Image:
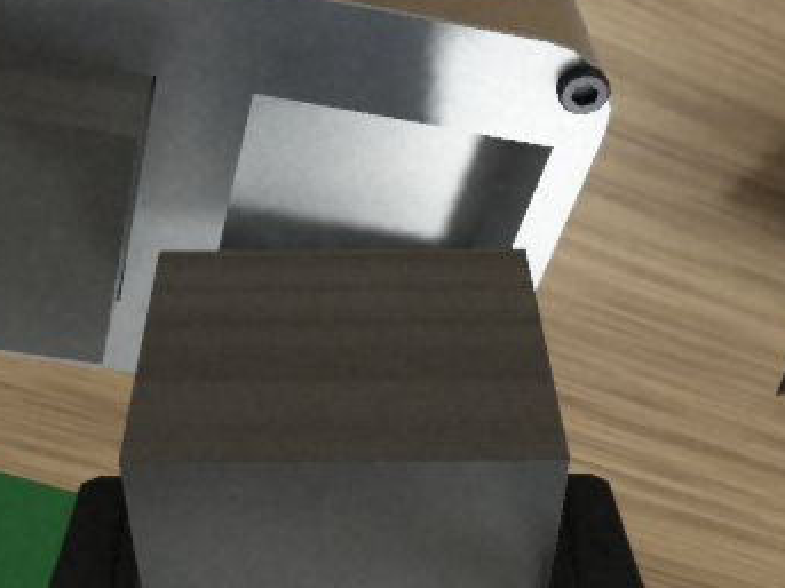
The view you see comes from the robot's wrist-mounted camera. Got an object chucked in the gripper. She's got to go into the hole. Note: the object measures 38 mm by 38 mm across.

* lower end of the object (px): [343, 374]
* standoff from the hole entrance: 26.1 mm
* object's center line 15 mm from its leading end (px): [344, 491]
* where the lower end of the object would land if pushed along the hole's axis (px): [340, 219]
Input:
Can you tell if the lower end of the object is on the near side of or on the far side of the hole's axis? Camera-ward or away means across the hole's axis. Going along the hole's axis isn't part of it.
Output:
near side
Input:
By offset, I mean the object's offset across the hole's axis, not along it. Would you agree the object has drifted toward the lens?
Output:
Yes
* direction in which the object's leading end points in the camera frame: [0.00, -0.53, 0.85]
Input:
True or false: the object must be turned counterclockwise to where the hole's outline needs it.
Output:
False
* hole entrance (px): [369, 234]
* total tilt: 0 degrees
